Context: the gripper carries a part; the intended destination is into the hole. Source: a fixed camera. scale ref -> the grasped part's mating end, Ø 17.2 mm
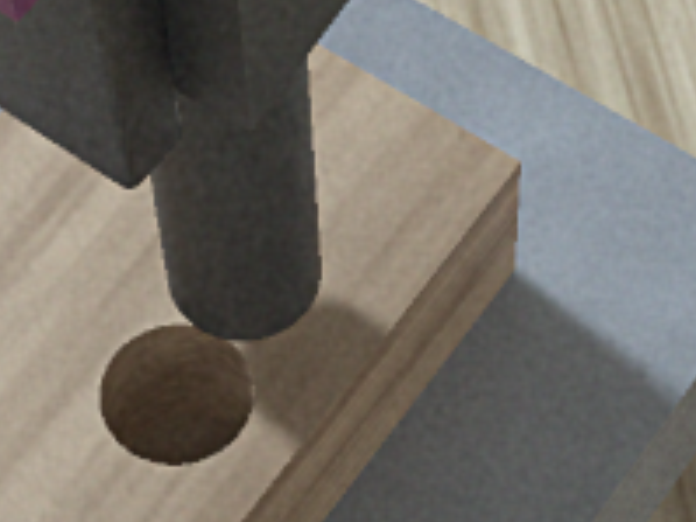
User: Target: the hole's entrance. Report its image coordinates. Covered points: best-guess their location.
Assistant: (176,393)

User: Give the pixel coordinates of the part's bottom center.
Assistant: (245,279)

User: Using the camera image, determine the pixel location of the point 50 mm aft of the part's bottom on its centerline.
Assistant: (217,35)

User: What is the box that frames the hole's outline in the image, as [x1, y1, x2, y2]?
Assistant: [99, 324, 254, 465]

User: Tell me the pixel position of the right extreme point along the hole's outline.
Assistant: (253,382)

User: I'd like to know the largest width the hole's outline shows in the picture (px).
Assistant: 156 px

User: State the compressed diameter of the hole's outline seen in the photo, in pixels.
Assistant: 139 px

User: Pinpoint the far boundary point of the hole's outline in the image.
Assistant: (167,325)

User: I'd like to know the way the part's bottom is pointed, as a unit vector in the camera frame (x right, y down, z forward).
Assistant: [0.07, 0.50, 0.87]

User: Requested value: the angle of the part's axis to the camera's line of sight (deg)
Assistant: 28.3°

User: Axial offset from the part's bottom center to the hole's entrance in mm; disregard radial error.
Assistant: 6.8 mm

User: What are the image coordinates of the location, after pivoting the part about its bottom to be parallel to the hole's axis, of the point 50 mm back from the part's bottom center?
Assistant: (217,35)

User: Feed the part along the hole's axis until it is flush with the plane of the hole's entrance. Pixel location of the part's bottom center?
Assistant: (248,307)

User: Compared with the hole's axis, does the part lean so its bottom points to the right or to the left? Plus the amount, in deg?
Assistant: 0.0°

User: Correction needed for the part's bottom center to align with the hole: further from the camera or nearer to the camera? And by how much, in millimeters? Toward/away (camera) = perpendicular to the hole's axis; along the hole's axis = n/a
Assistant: nearer, 9.5 mm

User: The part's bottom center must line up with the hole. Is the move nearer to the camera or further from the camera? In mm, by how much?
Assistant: nearer, 9.5 mm

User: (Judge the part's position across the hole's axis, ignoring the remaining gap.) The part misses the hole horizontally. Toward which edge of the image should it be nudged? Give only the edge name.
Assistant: left

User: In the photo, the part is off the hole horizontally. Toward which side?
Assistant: The right side

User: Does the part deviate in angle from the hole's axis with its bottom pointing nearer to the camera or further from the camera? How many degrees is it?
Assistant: 0.0°
